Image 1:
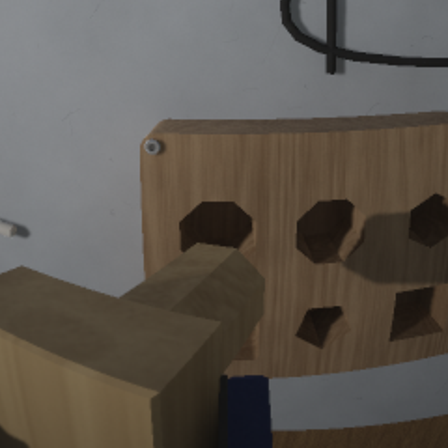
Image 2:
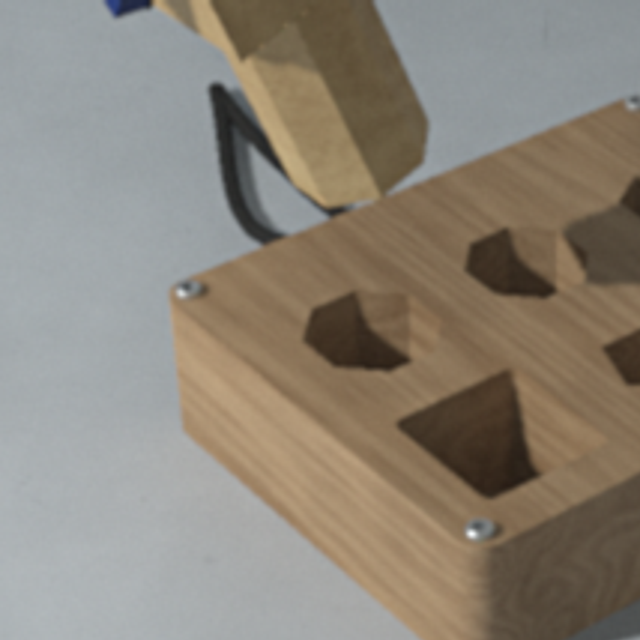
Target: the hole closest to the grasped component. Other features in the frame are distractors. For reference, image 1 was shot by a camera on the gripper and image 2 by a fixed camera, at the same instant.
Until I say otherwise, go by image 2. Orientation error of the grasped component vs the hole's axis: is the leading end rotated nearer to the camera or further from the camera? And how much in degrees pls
further, 9°
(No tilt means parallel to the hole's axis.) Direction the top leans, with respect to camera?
Toward the camera.
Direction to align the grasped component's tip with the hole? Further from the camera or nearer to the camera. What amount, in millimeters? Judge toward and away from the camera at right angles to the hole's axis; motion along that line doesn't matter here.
nearer, 1.2 mm
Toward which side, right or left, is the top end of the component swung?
left
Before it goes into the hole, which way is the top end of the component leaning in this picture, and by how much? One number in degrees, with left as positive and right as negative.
19°
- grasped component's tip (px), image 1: [216, 289]
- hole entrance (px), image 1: [218, 236]
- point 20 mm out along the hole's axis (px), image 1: [217, 256]
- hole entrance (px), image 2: [372, 330]
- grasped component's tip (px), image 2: [362, 153]
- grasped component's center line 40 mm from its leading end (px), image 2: [296, 20]
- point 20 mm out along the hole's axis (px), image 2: [369, 261]
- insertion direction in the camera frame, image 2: [-0.06, 0.71, 0.70]
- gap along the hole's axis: 48.8 mm
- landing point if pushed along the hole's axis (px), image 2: [369, 327]
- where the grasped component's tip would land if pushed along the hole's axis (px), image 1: [218, 233]
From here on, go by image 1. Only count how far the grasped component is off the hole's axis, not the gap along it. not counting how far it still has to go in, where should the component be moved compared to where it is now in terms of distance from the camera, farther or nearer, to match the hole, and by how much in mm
farther, 1.4 mm
